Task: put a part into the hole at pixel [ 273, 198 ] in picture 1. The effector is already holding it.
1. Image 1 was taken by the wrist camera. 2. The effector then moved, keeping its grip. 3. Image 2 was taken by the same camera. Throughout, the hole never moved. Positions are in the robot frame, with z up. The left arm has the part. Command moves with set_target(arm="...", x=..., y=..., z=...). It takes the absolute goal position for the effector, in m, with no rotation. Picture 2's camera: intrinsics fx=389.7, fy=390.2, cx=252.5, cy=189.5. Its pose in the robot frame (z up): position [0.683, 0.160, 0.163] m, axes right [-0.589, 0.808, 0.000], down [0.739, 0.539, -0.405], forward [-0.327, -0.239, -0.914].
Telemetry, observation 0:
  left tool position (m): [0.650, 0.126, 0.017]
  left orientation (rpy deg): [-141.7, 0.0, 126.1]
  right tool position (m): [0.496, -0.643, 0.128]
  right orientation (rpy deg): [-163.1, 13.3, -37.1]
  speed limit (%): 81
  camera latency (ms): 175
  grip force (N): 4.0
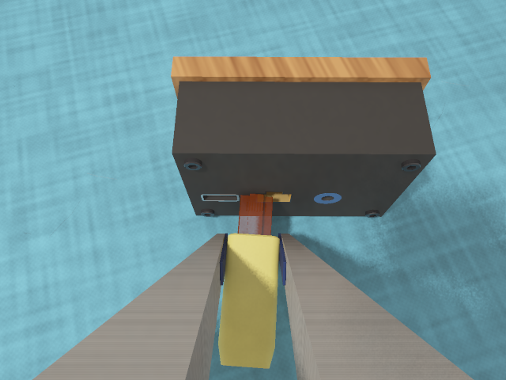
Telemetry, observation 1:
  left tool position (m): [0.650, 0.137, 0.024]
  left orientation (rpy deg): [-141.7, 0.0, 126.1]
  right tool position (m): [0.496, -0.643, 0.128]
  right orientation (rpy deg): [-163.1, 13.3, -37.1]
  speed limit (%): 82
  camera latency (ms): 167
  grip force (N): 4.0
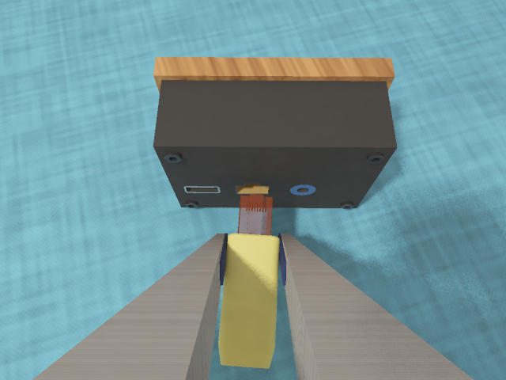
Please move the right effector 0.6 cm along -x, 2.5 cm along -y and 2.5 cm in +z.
set_target(arm="right", x=0.490, y=-0.668, z=0.153)
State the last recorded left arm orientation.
[-141.7, 0.0, 126.1]
